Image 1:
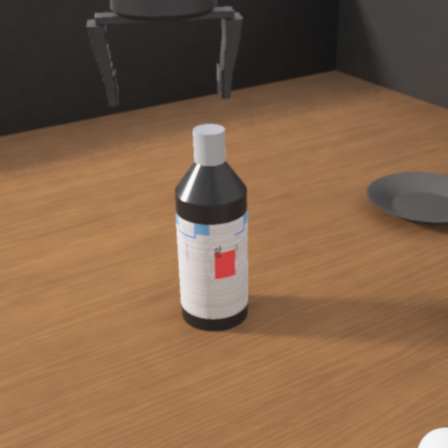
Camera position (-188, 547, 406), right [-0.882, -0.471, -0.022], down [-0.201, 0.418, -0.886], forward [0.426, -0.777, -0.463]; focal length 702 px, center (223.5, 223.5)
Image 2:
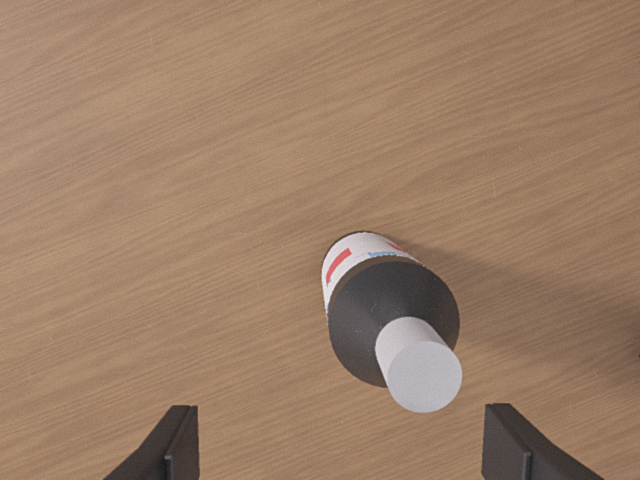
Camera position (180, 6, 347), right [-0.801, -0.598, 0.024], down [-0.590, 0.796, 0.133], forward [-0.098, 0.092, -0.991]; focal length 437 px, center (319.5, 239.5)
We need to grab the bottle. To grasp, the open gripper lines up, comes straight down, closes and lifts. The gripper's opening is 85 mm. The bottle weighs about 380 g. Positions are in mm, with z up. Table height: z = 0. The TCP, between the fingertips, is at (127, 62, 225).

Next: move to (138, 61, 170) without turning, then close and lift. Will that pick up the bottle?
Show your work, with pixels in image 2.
Open fingertips: (211, 346) and (412, 345)
Their height above the table: 170 mm
Way in: a finger hits the bottle at (432, 341).
Answer: No.
